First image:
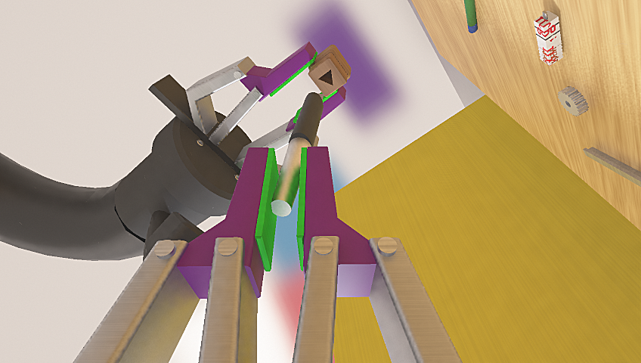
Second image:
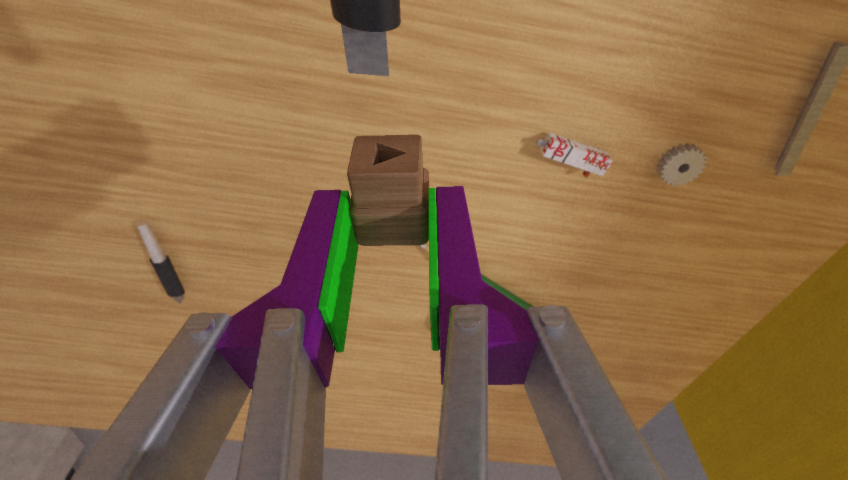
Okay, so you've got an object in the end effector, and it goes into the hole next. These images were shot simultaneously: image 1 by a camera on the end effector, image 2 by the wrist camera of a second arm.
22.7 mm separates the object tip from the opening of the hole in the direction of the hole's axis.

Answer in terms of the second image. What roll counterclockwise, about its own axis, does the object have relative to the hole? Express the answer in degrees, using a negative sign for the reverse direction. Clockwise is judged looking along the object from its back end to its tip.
-38

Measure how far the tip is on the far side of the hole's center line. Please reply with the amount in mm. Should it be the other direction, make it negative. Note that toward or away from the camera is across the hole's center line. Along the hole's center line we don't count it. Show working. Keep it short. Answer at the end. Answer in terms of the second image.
The second image: tip at x=371, y=68, hole at x=385, y=153
The first image: tip at x=316, y=97, hole at x=327, y=78
Let g be the gap along the axis, d the offset away from the second image's camera, and s the offset to the right in the second image
s ≈ -0.6 mm
In the second image it looks 15.8 mm out along the axis: 0.8 g + 0.59 d = 15.8
In the first image it looks 10.4 mm out along the axis: 0.32 g - 0.85 d + 0.42 s = 10.4
Solving: g = 22.7 mm, d = -4.0 mm
Answer: -4.0

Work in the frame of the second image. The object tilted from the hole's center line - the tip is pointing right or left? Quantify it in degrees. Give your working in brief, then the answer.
Tip at x=371, y=68
10 mm back along its center line: x=365, y=13
If it were straight, that would be at x=363, y=12
The difference has a component of 1.7 px right
At about 5.84 px/mm, that's 1.7 / 5.84 = 0.3 mm
Its back end leans asin(0.3 / 10) = 2° that way, so its tip points left
Answer: left, 2°
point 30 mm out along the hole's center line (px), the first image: x=321, y=98
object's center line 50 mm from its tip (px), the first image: x=298, y=153
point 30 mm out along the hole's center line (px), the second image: x=367, y=19
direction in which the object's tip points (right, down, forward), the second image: [0.00, 0.63, 0.77]
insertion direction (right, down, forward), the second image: [0.04, 0.66, 0.75]
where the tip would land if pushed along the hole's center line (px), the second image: x=384, y=164
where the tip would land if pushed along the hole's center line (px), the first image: x=321, y=82
